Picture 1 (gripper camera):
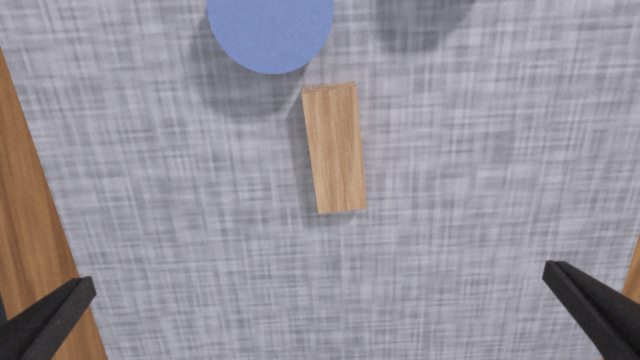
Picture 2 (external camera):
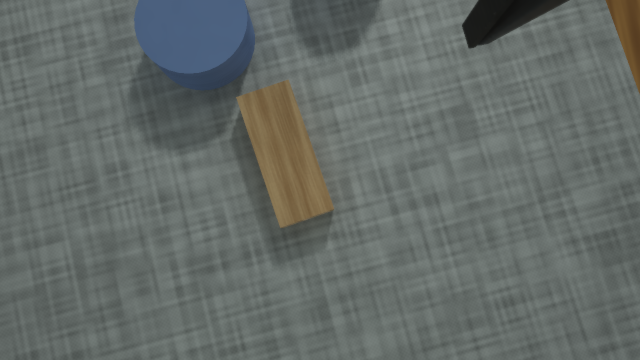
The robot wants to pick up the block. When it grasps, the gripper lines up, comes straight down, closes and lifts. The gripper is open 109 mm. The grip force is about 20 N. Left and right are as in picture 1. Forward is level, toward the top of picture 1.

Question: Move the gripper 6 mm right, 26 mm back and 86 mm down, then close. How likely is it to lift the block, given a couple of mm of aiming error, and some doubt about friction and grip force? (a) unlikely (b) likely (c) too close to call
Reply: c

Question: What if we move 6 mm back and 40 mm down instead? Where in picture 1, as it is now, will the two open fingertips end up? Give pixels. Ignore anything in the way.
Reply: (154, 221) and (479, 210)

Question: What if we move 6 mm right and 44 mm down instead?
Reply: (172, 201) and (494, 190)
